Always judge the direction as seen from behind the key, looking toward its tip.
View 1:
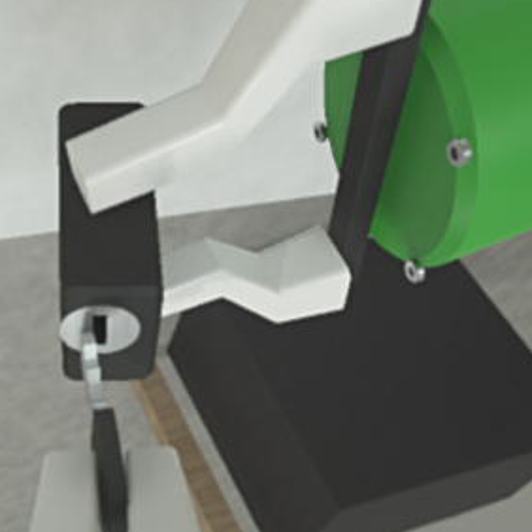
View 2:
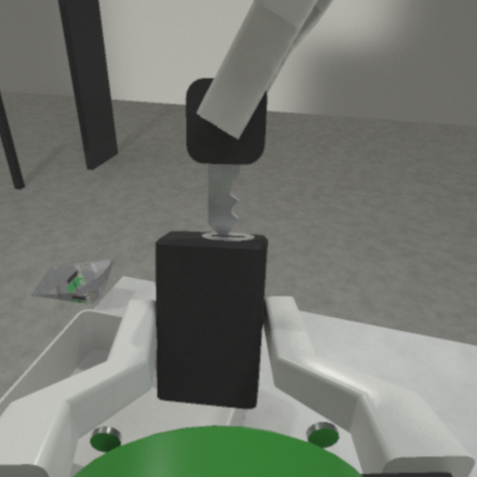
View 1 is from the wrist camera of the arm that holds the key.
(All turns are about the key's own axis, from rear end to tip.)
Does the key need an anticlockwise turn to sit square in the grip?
Yes
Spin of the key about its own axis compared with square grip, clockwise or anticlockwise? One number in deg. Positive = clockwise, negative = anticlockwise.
4
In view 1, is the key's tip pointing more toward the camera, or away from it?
Away
